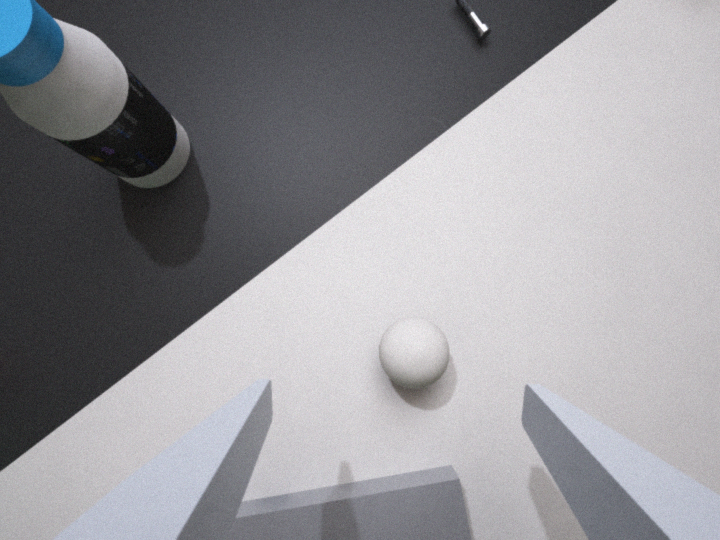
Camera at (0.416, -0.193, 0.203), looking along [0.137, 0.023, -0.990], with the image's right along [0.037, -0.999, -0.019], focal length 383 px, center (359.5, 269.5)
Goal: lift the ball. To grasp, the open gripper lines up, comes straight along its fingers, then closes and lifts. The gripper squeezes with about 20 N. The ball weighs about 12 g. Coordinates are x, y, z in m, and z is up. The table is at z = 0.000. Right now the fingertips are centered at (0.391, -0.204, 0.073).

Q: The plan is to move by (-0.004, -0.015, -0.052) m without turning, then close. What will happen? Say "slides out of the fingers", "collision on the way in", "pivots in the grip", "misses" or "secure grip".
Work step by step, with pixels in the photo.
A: Open fingertips: (332, 385) and (510, 388)
Their height above the table: 0.020 m
Way in: clear.
The fingers overlap it by 0.007 m from their tips.
They meet a corner or a slope.
That's too steep for friction to hold.
Answer: slides out of the fingers
